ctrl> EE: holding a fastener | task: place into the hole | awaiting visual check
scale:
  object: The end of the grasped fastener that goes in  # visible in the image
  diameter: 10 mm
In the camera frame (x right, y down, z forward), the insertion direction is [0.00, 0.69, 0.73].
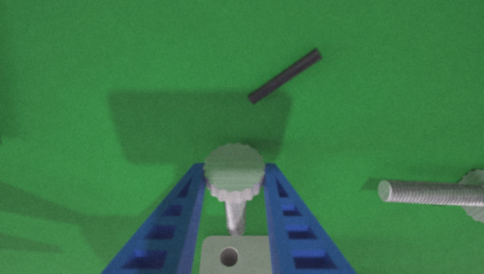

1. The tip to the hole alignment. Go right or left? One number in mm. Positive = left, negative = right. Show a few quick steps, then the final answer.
Tip at (236, 227), hole at (229, 256)
Gap along the axis ≈ 41.5 mm
Pushed straight in, it lands at (237, 256)
Its miss has a component of 8.2 px right
Scale that way ≈ 1.56 px/mm
Offset = 8.2 / 1.56 = 5.3 mm
Final answer: +5.3
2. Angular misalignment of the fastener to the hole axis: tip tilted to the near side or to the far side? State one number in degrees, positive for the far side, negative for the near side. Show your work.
If it were straight, the fastener would be seen about 25° from end-on
It's seen about 25° from end-on
Its back end leans 25 - 25 = 0°
Final answer: 0
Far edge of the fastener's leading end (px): (235, 219)
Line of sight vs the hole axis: 20 deg
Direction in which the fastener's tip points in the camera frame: [0.00, 0.69, 0.73]
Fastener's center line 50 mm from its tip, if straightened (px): (234, 172)
